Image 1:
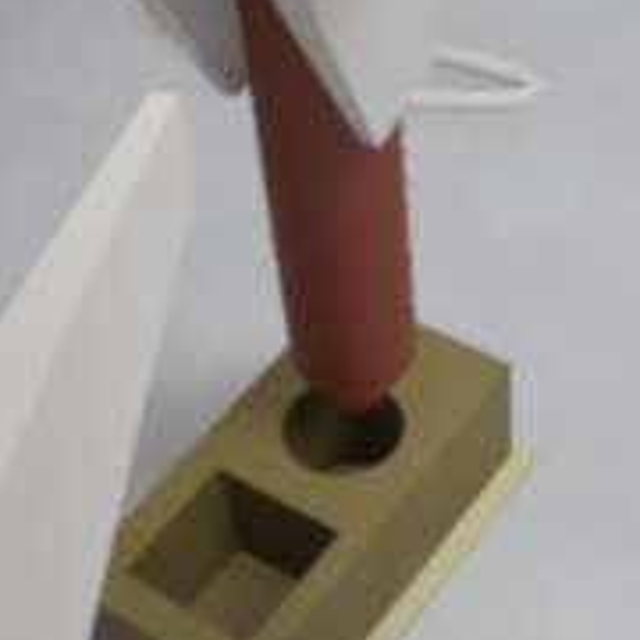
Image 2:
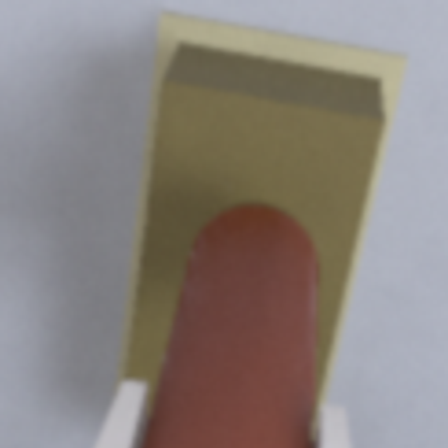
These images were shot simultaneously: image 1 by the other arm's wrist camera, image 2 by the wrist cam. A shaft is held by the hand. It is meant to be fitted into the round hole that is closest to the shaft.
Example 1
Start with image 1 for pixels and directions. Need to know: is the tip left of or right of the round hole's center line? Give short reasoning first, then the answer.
Tip at [359, 397], round hole at [342, 426]
Gap along the axis ≈ 2.7 mm
Pushed straight in, it lands at [360, 407]
Its miss has a component of 20.4 px right
Scale that way ≈ 5.13 px/mm
Offset = 20.4 / 5.13 = 4.0 mm
=> right

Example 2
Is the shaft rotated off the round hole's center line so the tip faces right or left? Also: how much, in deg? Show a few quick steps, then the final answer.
Tip at [359, 397]
50 mm back along its center line: [337, 207]
If it were straight, that would be at [337, 207]
The difference has a component of 0.0 px right
At about 5.87 px/mm, that's 0.0 / 5.87 = 0.0 mm
Its rear end leans asin(0.0 / 50) = 0° that way
=> 0°

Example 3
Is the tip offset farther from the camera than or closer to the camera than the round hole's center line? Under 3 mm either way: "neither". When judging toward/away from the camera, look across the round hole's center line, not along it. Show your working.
Image 1: tip at [359, 397], round hole at [342, 426]
Image 2: tip at [257, 239], round hole at [252, 261]
Let g be the gap along the axis, d the offset away from image 1's camera, and s the offset to the right in image 1
s ≈ 4.0 mm
In image 1 it looks 5.0 mm out along the axis: 0.64 g + 0.77 d - 0.01 s = 5.0
In image 2 it looks -4.3 mm out along the axis: 0.38 g - 0.72 d - 0.58 s = -4.3
Solving: g = 2.8 mm, d = 4.2 mm
=> farther

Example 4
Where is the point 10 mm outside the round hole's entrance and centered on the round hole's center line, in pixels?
[338, 392]

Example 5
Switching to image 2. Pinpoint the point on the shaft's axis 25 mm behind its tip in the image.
[250, 292]

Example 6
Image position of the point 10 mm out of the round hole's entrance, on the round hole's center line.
[249, 282]

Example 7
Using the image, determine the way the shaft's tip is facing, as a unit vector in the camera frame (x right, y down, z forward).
[0.09, -0.58, 0.81]

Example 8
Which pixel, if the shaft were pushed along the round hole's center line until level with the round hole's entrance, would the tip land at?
[258, 233]
